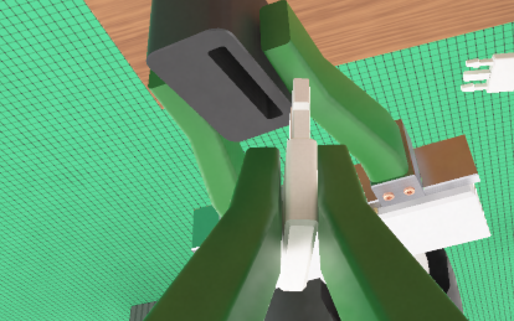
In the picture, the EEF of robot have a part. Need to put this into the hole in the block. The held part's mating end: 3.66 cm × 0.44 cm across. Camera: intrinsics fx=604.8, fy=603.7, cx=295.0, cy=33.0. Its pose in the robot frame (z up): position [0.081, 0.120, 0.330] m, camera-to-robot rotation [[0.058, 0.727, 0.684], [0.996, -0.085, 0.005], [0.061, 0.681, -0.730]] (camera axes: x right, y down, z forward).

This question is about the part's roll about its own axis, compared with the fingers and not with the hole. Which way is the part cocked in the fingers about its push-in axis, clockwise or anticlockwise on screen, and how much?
clockwise, 5.0°
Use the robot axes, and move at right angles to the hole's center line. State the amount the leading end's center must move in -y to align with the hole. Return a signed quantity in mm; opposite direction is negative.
13.6
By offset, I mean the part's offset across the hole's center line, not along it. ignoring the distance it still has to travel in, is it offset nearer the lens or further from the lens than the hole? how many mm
further from the lens, 5.3 mm
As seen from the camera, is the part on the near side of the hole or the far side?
far
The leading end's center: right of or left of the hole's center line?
right
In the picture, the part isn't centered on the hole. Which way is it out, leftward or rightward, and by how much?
Rightward, 13.7 mm
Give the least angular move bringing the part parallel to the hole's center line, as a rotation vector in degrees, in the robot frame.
[-6, 1, 0]
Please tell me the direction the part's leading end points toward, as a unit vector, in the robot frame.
[-0.06, 0.07, -1.00]
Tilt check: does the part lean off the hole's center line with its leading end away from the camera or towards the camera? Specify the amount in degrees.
0.3 degrees away
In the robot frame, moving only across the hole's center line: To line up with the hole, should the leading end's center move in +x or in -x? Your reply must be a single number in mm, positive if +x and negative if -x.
-5.6
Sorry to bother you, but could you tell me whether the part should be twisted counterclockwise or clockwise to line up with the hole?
Counterclockwise
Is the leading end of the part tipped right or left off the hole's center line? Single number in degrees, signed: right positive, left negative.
5.9
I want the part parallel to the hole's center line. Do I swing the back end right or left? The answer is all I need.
right
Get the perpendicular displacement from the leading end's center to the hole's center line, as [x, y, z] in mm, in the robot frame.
[-5.6, -13.6, 0.8]
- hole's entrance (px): [247, 85]
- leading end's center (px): [297, 113]
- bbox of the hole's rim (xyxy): [205, 45, 284, 120]
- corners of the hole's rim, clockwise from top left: [205, 52], [223, 45], [284, 114], [268, 120]
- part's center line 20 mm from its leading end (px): [297, 174]
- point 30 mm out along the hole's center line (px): [252, 176]
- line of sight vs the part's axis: 54.5 degrees
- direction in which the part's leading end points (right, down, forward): [0.01, -0.73, 0.68]
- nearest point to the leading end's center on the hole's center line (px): [249, 107]
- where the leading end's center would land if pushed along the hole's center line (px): [294, 92]
